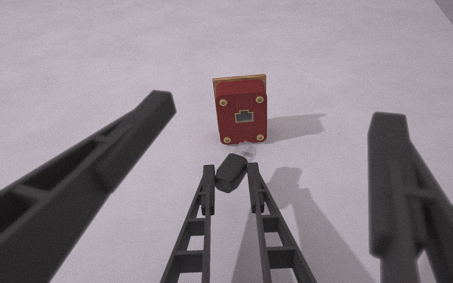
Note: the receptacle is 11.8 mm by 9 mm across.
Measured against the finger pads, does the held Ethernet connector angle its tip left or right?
right
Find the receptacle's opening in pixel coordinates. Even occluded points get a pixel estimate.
(244, 117)
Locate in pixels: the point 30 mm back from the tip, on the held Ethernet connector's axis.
(226, 179)
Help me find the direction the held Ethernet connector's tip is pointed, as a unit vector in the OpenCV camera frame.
[0.46, -0.58, 0.67]
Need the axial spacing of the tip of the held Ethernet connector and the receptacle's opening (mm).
35.8 mm
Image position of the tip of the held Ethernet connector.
(248, 148)
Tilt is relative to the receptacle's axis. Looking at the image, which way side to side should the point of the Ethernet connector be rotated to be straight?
Left
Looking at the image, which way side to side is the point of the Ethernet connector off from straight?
Right
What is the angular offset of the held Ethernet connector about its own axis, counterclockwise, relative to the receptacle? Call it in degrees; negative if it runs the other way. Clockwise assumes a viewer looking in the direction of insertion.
-2
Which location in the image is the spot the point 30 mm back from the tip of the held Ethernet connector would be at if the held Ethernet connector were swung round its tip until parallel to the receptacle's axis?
(252, 182)
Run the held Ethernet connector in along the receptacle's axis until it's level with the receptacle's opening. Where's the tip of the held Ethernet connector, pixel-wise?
(244, 117)
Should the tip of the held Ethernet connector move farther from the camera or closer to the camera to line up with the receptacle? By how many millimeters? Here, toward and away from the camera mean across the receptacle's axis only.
0.0 mm
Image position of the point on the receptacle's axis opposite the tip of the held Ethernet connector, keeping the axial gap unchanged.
(248, 148)
